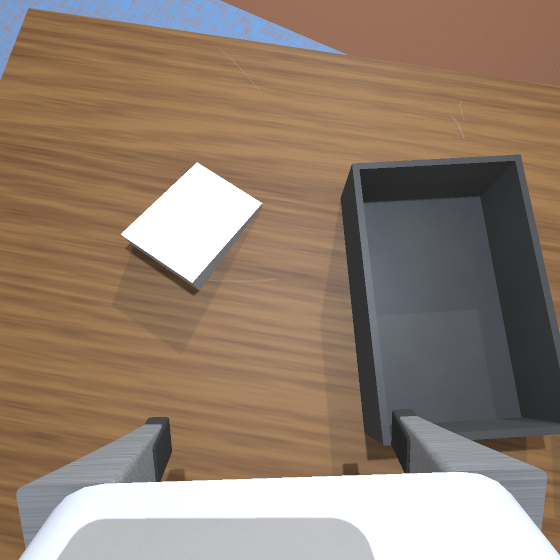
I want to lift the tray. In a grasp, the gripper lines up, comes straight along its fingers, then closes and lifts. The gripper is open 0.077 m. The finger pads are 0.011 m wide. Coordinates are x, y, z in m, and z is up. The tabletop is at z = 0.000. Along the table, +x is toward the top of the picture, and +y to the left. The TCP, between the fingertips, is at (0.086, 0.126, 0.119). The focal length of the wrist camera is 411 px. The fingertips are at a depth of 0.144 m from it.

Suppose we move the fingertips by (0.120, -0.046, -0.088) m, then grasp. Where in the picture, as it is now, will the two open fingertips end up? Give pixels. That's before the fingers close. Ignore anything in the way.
(293, 212) and (415, 208)

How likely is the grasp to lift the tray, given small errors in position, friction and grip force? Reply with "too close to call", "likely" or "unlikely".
likely
